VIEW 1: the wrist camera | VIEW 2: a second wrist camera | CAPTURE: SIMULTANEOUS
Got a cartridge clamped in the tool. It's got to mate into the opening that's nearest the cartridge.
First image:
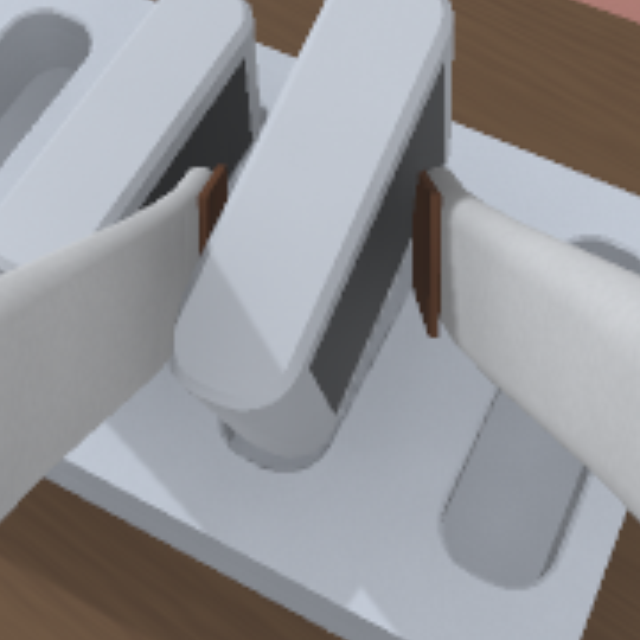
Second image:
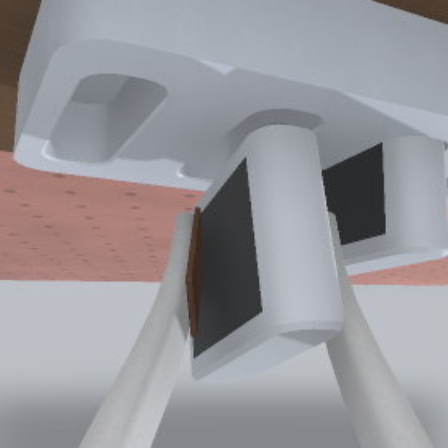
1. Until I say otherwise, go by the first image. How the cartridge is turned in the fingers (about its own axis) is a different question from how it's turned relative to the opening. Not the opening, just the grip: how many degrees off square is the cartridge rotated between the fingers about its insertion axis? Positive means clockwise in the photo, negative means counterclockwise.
24°

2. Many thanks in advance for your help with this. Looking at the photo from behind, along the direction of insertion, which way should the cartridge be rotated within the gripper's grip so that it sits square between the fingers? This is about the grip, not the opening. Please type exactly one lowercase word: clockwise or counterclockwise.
counterclockwise

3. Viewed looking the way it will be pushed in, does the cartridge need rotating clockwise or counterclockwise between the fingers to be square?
counterclockwise

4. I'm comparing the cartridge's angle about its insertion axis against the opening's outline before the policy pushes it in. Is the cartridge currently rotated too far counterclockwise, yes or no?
Yes.

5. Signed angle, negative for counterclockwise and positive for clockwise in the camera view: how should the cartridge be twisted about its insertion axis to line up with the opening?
3°

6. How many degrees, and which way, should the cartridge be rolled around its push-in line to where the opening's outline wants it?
3° clockwise.

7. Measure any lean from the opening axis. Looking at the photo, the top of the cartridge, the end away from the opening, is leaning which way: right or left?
left

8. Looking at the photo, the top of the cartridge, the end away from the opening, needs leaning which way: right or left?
right

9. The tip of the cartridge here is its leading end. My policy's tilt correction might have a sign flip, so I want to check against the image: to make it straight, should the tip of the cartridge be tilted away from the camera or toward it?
The tip should be tilted toward the camera.

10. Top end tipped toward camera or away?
toward

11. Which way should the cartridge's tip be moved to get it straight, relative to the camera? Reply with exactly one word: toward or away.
toward
